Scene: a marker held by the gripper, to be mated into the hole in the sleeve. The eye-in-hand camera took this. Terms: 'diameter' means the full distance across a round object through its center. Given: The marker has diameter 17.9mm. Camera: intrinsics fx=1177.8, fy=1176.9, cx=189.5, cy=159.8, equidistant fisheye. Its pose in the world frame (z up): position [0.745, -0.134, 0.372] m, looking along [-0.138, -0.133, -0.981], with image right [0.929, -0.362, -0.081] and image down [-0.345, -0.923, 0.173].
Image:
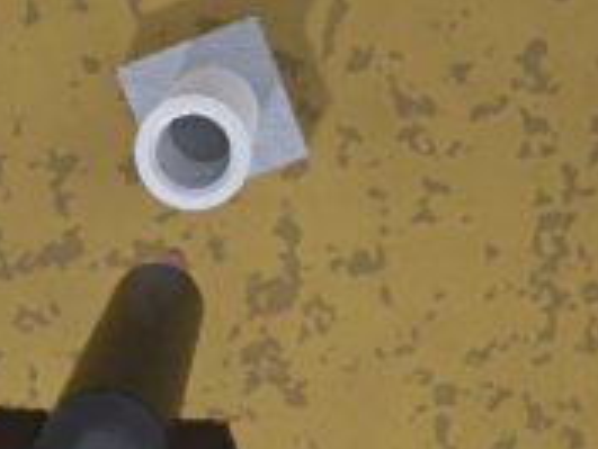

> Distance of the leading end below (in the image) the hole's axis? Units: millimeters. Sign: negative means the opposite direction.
17.8
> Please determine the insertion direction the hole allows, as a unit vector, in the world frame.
[0.00, 0.00, -1.00]
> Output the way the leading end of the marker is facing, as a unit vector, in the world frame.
[0.00, 0.00, -1.00]
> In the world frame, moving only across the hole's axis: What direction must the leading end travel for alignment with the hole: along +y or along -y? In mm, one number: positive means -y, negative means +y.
-16.2
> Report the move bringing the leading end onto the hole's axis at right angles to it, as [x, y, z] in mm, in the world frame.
[7.6, 16.2, 0.0]
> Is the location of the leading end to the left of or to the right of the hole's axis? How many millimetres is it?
Left, 1.2 mm
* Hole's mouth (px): (193, 152)
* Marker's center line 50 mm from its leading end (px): (152, 320)
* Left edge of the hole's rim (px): (154, 152)
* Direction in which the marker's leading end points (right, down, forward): [0.08, -0.17, 0.98]
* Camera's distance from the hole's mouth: 28.8 cm
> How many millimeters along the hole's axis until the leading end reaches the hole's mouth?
Can't tell exactly when looking along the axis: about 22 to 52 mm. A look from the side would help.
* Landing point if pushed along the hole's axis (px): (188, 223)
